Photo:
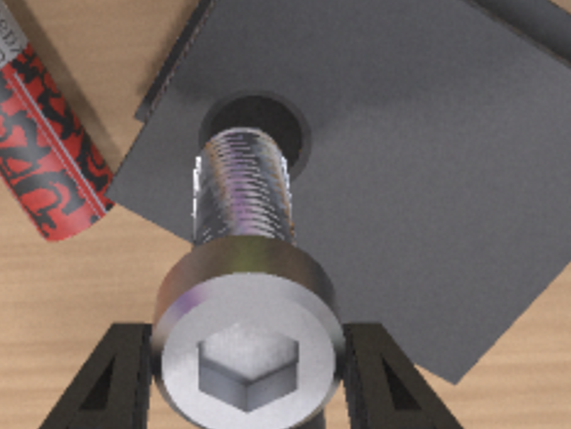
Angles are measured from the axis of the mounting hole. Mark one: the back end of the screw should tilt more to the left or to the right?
left
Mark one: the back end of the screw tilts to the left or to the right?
right
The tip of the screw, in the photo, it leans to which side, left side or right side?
left
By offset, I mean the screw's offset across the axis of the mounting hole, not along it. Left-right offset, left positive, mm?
1.7 mm
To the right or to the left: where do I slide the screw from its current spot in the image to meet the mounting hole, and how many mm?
To the right, 1.7 mm
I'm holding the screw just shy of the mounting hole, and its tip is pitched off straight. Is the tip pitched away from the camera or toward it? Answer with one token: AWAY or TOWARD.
AWAY
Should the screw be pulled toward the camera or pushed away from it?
pulled
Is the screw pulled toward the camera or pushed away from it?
pushed
